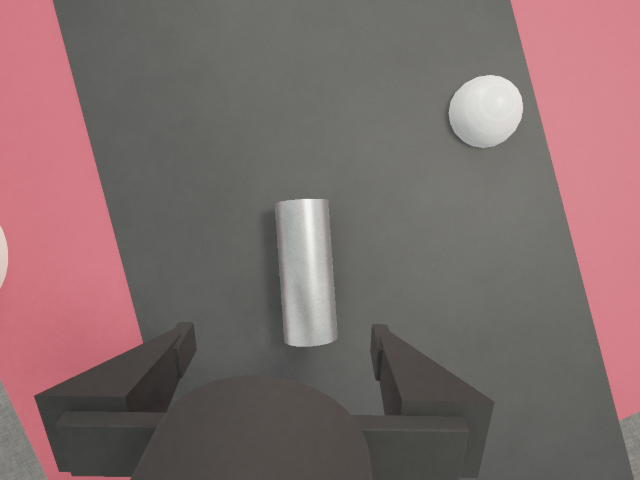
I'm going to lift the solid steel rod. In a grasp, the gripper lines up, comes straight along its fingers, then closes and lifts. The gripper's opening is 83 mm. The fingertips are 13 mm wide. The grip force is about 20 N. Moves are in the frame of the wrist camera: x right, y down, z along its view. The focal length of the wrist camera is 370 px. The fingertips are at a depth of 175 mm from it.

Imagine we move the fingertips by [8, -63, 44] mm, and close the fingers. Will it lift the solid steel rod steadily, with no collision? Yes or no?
No
